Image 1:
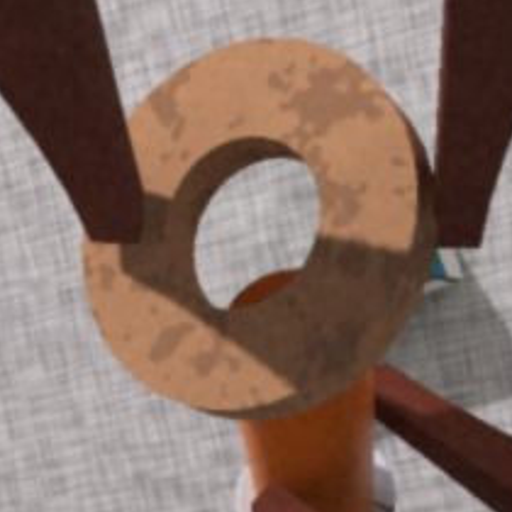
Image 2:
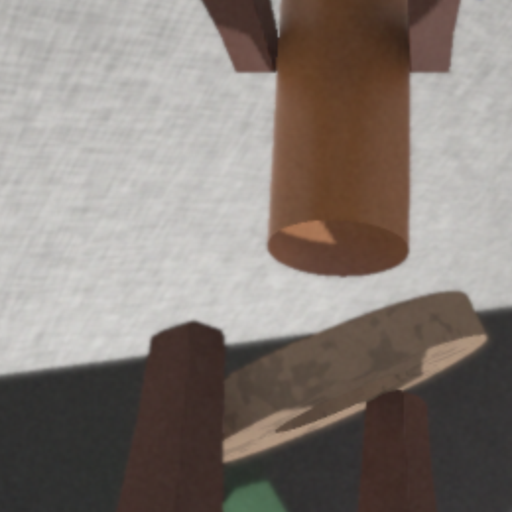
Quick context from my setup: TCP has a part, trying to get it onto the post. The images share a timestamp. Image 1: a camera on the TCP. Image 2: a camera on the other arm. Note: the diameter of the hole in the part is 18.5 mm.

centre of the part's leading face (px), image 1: (267, 241)
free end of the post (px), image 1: (296, 335)
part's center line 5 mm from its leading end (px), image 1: (245, 226)
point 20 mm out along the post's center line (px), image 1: (284, 239)
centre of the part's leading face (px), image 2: (323, 358)
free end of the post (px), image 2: (338, 250)
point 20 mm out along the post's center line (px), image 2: (333, 403)
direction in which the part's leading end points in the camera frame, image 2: [-0.41, -0.90, 0.12]
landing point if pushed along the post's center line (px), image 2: (327, 264)
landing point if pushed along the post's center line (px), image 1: (276, 302)

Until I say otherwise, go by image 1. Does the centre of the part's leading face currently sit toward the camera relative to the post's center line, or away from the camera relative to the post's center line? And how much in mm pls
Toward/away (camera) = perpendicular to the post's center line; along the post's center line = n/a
away, 4.7 mm

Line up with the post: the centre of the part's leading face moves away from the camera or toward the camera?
toward

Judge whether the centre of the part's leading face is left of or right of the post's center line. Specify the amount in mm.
left, 1.8 mm

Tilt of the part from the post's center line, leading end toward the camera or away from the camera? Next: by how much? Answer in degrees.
away, 9.6 deg

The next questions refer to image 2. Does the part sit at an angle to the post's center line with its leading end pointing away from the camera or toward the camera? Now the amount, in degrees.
toward, 8.3 deg

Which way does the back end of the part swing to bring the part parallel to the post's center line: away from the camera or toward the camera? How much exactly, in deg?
toward, 8.3 deg
